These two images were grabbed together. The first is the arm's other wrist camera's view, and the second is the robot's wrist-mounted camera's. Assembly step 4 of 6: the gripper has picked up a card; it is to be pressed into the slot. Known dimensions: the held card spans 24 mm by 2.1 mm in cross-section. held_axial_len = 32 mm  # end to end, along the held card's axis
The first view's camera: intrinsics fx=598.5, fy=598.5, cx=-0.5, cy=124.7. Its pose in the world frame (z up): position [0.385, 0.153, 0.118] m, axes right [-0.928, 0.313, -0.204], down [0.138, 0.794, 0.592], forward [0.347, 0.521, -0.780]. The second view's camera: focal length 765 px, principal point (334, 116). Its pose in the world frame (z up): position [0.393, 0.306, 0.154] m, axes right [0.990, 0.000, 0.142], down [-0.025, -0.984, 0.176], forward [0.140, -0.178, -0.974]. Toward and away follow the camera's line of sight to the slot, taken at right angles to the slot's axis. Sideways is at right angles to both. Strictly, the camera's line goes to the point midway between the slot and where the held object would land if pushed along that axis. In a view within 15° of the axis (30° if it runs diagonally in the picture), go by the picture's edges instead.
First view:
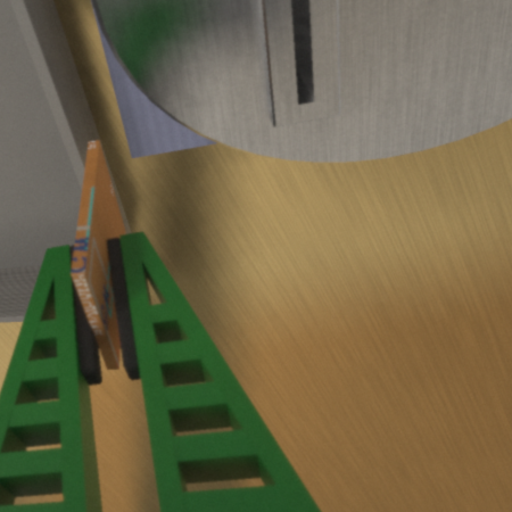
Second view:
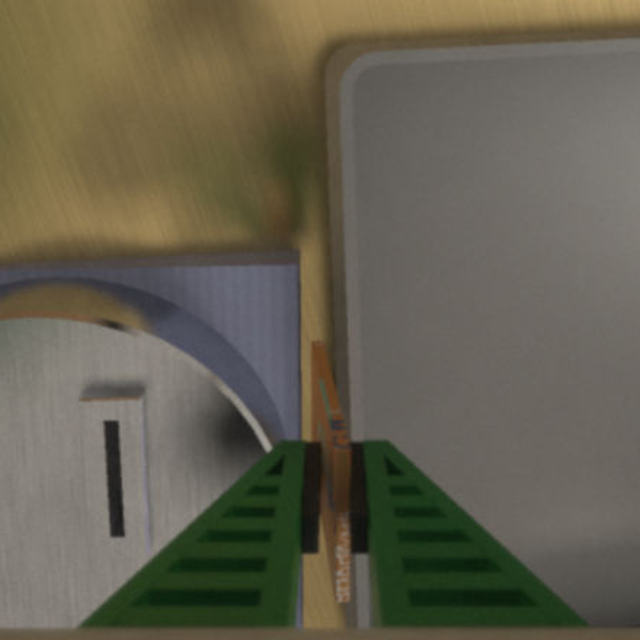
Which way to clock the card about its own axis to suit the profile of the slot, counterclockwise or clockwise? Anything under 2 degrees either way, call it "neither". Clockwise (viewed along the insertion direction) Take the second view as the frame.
neither
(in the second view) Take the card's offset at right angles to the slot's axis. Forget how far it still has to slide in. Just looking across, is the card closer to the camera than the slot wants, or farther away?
closer
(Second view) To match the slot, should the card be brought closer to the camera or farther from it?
Farther
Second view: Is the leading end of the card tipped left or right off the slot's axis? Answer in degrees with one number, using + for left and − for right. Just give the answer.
5
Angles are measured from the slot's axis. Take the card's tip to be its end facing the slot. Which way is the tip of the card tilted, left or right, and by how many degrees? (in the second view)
Left, 5 degrees
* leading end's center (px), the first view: (108, 187)
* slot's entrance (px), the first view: (302, 45)
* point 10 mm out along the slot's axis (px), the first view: (321, 74)
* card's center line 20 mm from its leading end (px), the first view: (101, 265)
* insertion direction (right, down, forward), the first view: [0.12, -0.58, 0.81]
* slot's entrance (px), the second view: (114, 479)
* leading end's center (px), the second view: (317, 402)
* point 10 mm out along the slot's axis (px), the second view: (101, 516)
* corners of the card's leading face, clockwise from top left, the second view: (310, 340), (322, 339), (323, 462), (311, 463)
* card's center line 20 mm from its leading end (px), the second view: (331, 473)
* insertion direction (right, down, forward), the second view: [-0.05, -0.18, 0.98]
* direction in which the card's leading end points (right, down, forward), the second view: [-0.13, -0.18, 0.97]
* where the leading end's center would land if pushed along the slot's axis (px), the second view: (316, 382)
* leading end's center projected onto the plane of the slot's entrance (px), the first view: (107, 166)
